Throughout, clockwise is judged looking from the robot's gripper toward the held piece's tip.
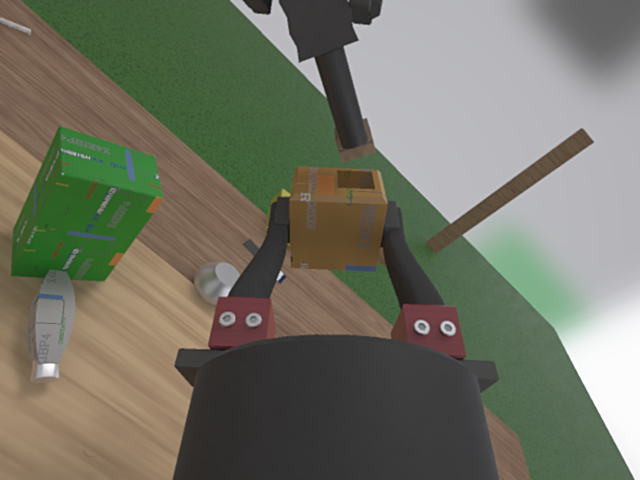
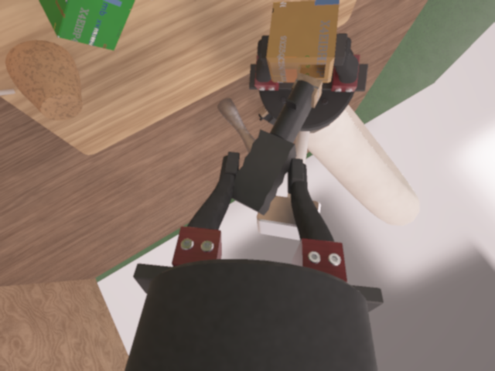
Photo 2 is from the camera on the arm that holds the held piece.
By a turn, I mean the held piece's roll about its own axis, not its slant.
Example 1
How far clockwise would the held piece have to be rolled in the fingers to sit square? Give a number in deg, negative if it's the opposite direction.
14

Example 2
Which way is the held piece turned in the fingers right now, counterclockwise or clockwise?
counterclockwise
